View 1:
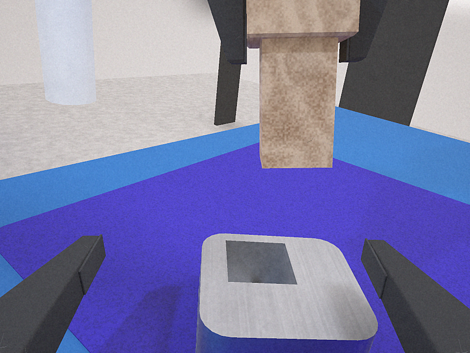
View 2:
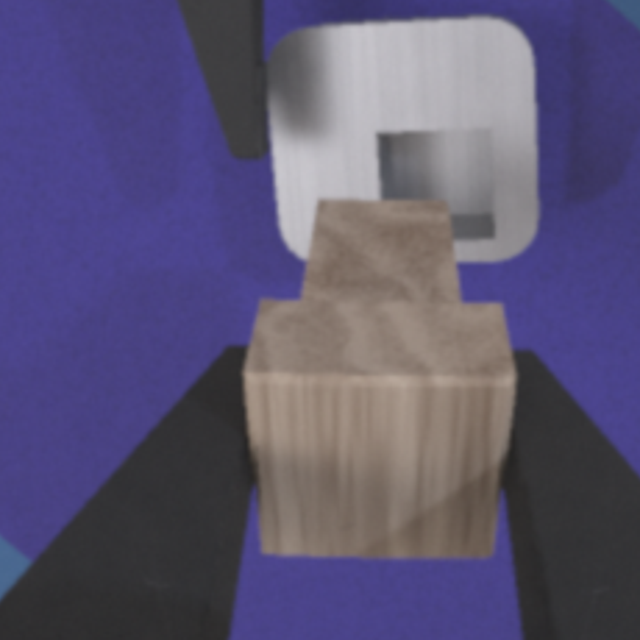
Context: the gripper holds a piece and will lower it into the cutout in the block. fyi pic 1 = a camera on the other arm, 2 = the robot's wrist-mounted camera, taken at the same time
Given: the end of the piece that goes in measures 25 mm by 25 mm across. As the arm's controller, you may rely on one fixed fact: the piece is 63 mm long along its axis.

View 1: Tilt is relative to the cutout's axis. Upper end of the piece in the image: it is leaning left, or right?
left

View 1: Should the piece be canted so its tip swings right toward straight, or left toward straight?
Left

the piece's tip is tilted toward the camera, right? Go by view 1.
yes

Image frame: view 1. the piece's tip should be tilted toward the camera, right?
no

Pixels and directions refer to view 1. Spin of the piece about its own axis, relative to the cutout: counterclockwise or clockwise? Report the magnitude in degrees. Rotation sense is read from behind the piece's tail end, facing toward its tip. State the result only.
5° clockwise

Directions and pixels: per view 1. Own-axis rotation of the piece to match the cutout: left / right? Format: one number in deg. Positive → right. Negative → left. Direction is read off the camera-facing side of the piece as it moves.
5

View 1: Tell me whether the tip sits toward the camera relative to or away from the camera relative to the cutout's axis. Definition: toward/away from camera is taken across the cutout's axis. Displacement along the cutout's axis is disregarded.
away

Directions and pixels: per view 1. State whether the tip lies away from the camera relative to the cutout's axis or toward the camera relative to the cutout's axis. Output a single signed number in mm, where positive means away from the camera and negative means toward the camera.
4.7
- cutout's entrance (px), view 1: (259, 260)
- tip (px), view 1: (292, 161)
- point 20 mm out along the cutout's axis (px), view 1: (265, 221)
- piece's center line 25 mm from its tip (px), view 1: (294, 95)
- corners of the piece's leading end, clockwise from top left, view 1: (259, 155), (318, 155), (332, 167), (262, 168)
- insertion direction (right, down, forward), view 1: [-0.11, 0.90, 0.42]
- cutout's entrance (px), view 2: (436, 186)
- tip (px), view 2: (381, 256)
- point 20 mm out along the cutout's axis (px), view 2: (429, 207)
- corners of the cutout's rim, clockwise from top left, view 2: (375, 132), (491, 128), (495, 239), (383, 242)
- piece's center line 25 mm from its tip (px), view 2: (380, 326)
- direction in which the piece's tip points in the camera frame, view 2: [0.00, -0.43, 0.90]
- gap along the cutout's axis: 46.5 mm
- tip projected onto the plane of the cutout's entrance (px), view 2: (406, 199)
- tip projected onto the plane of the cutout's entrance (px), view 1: (274, 257)

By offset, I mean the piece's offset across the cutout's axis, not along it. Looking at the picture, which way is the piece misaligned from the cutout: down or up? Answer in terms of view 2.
Down

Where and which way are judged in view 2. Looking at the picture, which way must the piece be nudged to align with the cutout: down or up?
Up

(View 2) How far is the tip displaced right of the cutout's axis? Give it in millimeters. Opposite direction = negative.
-7.3

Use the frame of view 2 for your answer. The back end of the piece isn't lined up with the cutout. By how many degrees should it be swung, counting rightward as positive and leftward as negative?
-7°

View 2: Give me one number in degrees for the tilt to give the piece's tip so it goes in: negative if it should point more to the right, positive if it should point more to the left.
-7°
